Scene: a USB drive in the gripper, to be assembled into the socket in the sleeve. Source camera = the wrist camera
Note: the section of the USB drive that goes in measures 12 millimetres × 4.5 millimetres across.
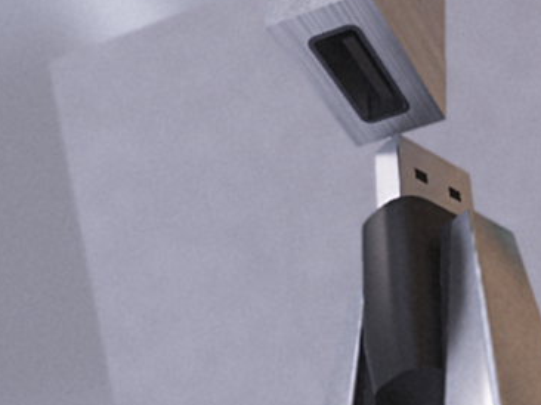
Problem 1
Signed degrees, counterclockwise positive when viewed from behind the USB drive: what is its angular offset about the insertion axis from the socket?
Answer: +25

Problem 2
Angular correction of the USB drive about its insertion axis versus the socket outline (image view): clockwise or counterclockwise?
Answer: clockwise

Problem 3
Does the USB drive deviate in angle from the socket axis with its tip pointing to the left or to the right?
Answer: Left

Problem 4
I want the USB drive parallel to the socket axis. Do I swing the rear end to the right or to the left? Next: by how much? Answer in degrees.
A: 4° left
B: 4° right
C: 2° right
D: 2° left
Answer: A

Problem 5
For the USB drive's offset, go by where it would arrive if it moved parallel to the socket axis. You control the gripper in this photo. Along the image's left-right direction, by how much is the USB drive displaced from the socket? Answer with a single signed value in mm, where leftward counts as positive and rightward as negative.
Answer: -8 mm

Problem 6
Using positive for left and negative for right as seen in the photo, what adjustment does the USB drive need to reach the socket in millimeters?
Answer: +8 mm

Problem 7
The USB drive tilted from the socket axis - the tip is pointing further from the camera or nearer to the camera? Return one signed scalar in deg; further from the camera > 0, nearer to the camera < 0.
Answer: 2

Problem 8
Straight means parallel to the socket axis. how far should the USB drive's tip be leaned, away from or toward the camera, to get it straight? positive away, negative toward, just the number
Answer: -2°

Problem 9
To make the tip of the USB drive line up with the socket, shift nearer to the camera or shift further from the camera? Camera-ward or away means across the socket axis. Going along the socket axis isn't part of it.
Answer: Nearer

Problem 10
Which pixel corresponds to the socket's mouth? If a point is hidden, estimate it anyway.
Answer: (361, 76)

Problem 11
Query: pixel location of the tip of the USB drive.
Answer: (423, 162)

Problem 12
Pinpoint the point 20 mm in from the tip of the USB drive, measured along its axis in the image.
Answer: (434, 288)

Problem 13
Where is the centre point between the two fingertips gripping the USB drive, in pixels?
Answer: (428, 258)

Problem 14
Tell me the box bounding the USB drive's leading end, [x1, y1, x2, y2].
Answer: [374, 130, 470, 192]

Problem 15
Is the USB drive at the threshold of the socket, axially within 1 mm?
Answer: Yes

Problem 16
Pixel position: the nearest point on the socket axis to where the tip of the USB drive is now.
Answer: (360, 79)

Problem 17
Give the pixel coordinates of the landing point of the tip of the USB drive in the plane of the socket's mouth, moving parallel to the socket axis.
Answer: (423, 159)
